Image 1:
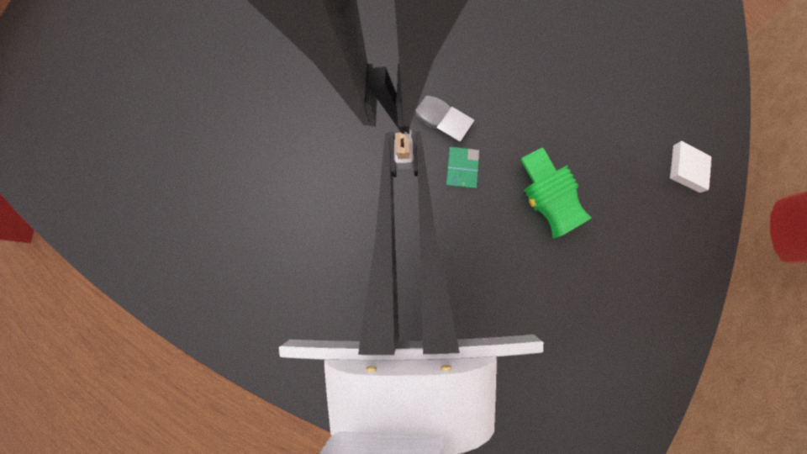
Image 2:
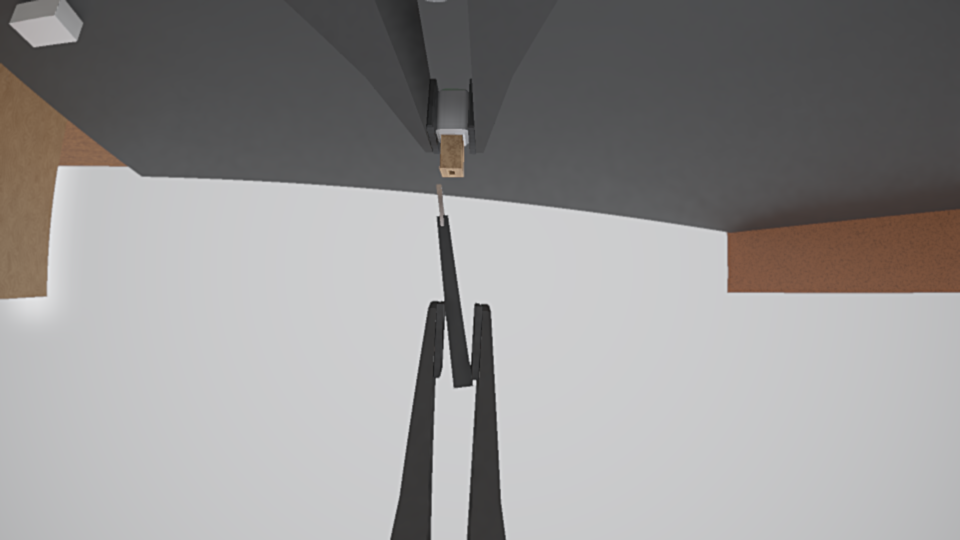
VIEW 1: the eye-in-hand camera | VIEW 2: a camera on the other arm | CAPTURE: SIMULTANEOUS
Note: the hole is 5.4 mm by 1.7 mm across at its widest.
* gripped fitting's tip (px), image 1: [409, 136]
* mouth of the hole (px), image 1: [402, 142]
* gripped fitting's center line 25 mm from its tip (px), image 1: [398, 115]
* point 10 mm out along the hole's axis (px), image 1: [400, 135]
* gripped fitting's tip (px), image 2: [439, 186]
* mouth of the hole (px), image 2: [451, 172]
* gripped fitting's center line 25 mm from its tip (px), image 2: [449, 272]
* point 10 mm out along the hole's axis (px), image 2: [450, 207]
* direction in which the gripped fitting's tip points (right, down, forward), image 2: [-0.12, -0.99, 0.03]
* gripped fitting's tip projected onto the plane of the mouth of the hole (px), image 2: [439, 174]
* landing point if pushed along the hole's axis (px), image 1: [410, 139]
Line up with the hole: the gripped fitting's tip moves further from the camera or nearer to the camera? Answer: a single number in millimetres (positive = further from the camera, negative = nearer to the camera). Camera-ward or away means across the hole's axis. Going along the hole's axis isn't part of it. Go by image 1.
-1
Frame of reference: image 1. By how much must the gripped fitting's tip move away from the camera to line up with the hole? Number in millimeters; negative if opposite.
-1
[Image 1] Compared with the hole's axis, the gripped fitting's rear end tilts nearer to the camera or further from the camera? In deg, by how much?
2° further
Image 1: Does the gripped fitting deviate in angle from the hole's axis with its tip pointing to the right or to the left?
right
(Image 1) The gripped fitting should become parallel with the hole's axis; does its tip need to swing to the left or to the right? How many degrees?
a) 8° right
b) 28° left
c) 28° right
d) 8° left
d
